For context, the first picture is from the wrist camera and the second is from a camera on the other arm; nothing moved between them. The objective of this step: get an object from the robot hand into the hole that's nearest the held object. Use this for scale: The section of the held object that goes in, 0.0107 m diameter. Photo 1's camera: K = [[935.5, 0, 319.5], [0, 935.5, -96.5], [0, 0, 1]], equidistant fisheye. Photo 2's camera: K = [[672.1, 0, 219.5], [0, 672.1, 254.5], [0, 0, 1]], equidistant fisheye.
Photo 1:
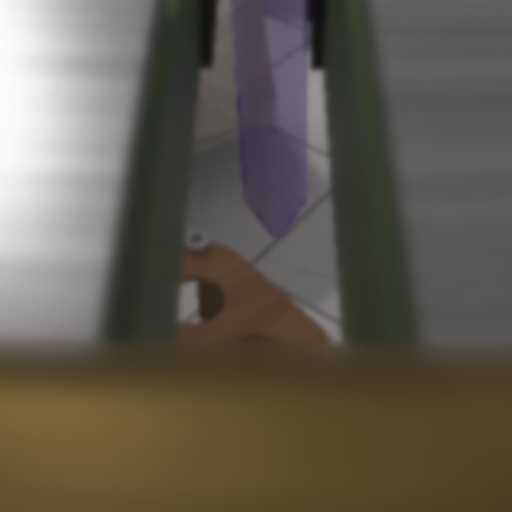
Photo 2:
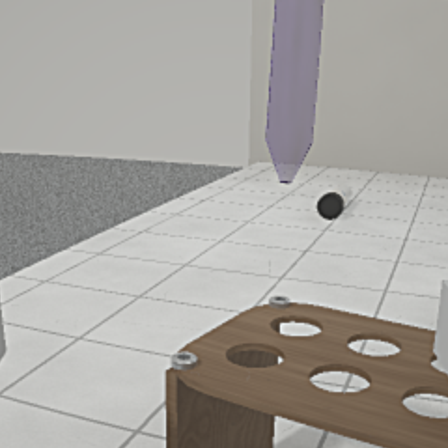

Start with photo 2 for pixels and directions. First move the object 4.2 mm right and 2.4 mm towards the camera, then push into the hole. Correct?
Not yet. Swing the object's top 2.6° left, pivoting on its tip. Then make that move, and guide it straight in.
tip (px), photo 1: [277, 231]
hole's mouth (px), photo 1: [256, 359]
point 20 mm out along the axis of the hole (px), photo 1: [254, 295]
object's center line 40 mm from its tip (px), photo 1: [270, 47]
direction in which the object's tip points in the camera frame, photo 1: [0.00, 0.88, 0.47]
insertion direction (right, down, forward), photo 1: [-0.04, 0.90, 0.44]
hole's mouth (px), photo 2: [296, 325]
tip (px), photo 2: [285, 182]
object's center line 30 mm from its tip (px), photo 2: [295, 51]
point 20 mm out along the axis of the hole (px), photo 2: [300, 245]
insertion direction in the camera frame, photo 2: [-0.02, 0.96, 0.28]
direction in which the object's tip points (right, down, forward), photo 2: [-0.06, 0.95, 0.30]
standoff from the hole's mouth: 34.3 mm
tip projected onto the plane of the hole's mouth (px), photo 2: [279, 321]
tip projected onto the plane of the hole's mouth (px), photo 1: [276, 348]
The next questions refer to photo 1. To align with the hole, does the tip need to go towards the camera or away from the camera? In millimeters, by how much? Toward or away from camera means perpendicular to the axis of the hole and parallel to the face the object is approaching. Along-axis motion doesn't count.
towards, 2.8 mm
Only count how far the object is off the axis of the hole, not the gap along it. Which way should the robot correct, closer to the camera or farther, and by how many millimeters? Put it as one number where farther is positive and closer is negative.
-2.8 mm
